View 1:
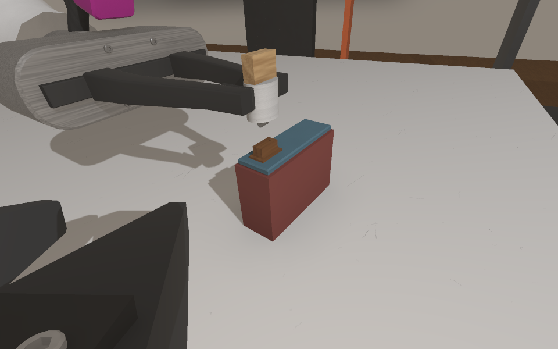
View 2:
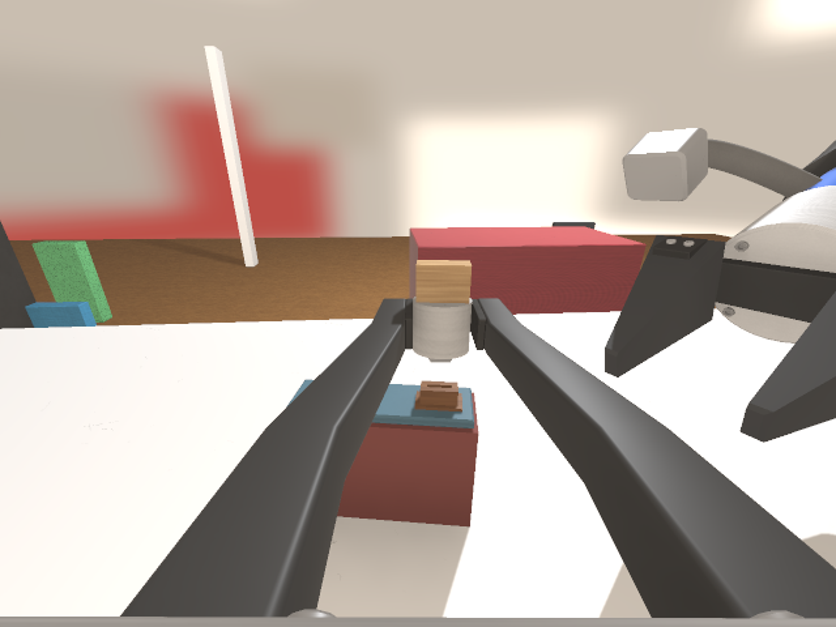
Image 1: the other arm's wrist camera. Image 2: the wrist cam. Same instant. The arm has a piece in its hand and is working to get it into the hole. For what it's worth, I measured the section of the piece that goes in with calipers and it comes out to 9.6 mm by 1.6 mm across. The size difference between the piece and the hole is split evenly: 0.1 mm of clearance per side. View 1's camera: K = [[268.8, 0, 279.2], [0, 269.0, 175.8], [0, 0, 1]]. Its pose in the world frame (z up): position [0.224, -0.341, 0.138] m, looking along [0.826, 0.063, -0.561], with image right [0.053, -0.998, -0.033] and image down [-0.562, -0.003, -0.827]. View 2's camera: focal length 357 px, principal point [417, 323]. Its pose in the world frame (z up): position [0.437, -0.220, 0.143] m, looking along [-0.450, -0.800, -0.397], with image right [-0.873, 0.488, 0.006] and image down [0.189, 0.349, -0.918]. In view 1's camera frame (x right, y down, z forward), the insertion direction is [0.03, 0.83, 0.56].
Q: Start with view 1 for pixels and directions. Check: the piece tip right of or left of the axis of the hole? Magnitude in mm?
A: 0.0 mm

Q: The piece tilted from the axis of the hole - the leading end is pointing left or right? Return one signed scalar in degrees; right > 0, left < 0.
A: 0

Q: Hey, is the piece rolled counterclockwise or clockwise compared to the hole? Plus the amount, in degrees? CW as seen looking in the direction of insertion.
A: 2° counterclockwise

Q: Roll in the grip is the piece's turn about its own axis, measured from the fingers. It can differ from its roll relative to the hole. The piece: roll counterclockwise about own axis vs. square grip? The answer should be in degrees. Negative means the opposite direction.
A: -2
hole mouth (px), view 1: [265, 142]
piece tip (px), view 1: [263, 125]
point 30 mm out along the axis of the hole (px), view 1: [261, 93]
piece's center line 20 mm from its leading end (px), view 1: [261, 90]
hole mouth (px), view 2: [439, 386]
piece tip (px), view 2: [440, 361]
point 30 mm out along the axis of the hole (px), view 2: [441, 317]
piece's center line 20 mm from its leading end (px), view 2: [441, 314]
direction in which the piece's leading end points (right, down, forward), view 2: [0.00, 0.92, 0.40]
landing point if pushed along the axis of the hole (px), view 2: [439, 386]
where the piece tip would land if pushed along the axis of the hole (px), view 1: [265, 142]
